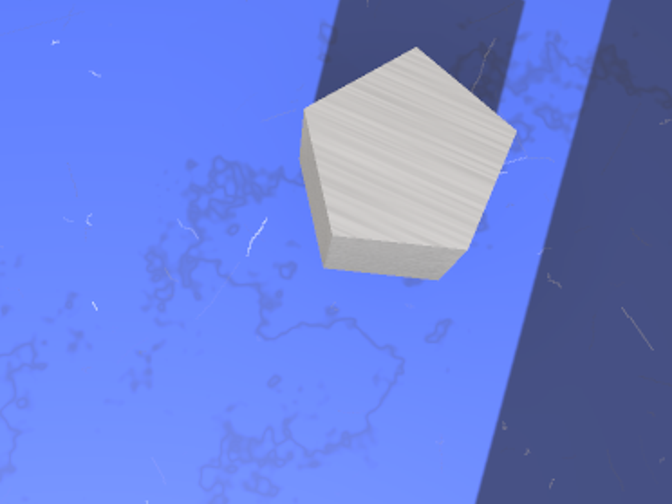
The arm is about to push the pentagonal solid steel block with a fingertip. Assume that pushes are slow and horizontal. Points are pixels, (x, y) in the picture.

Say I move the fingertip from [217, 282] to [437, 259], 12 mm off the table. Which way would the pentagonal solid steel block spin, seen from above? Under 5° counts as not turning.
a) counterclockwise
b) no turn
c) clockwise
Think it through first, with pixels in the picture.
In the picture, it goes mostly right.
The center of mass is at [396, 177]. Projected to the push's height, it's at [392, 185].
The push's line passes below the center of mass.
Pushing right, below the center of mass, turns it counterclockwise.
Answer: a
